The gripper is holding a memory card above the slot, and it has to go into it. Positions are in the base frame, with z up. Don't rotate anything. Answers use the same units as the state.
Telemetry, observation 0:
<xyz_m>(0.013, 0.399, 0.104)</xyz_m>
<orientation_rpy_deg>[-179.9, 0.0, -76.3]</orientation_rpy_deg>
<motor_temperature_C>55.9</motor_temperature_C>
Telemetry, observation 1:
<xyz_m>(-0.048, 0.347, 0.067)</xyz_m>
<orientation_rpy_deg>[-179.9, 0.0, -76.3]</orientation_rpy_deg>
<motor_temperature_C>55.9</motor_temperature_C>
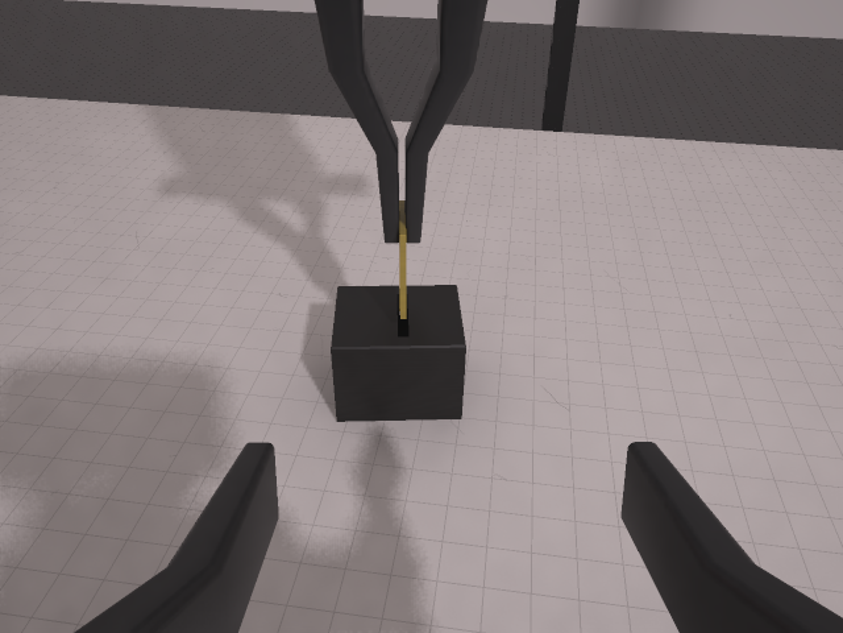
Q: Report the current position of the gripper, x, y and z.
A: (-0.048, 0.347, 0.067)
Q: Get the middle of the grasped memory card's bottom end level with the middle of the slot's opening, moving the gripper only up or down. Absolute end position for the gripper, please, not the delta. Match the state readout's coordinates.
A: (-0.048, 0.347, 0.061)
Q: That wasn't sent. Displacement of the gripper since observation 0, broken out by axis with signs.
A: (-0.061, -0.052, -0.037)
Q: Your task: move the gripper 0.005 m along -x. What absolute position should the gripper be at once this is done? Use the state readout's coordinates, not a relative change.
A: (-0.053, 0.347, 0.067)
